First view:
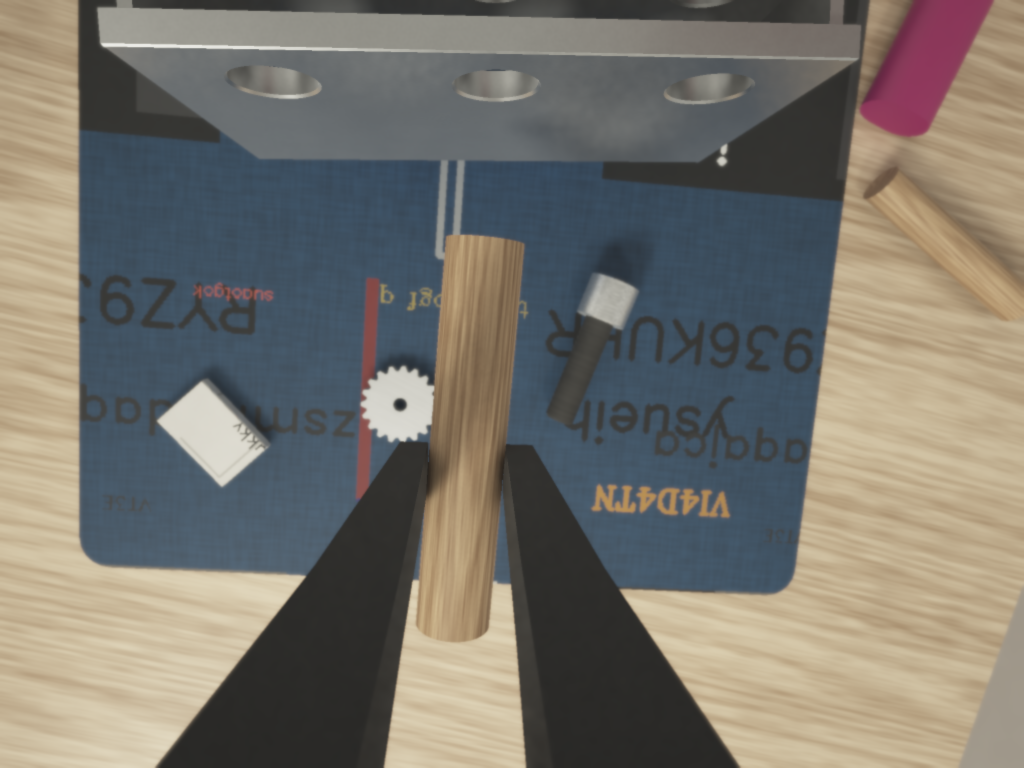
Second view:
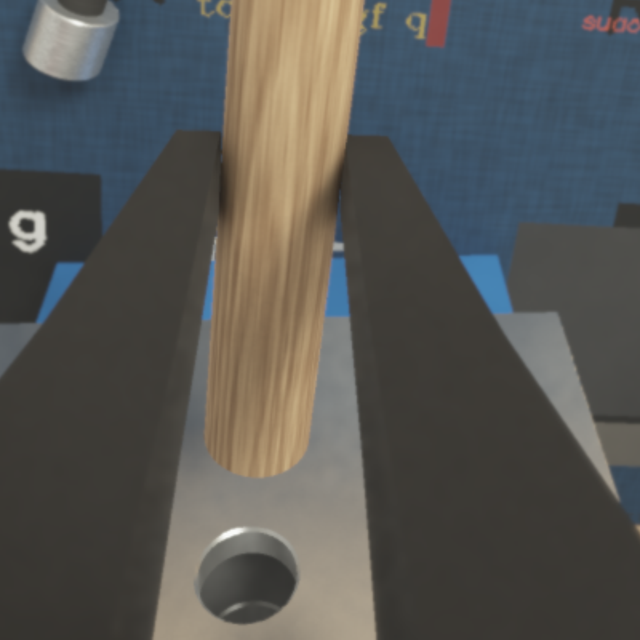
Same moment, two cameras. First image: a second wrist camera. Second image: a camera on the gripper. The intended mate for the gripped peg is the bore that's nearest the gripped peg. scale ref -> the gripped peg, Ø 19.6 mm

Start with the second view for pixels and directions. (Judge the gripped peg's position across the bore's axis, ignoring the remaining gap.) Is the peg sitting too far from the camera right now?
Yes
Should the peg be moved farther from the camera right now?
No
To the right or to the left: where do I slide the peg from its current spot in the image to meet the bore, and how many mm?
To the left, 3.2 mm
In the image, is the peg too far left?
No
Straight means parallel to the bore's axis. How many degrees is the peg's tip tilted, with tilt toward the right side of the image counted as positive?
-5.8°
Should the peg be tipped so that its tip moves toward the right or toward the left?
Its tip should move toward the right.
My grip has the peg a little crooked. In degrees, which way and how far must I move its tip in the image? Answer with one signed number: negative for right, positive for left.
-5.8°
